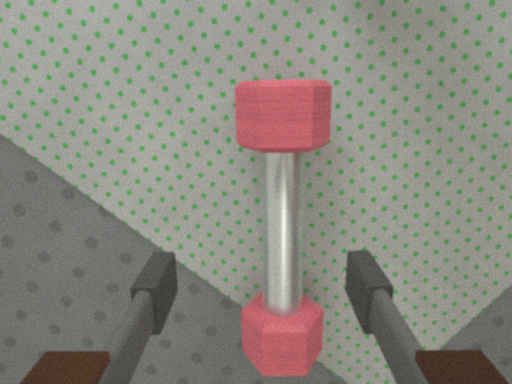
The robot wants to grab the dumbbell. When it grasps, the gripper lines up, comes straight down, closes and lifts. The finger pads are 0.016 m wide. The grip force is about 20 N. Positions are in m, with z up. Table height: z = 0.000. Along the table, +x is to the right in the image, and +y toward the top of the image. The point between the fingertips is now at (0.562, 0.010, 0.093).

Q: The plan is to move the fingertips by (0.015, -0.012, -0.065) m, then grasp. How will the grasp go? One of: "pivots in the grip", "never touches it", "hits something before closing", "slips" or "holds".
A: slips

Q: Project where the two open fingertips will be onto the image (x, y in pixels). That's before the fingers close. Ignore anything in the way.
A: (227, 238) and (345, 237)

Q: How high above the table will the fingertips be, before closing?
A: 0.028 m
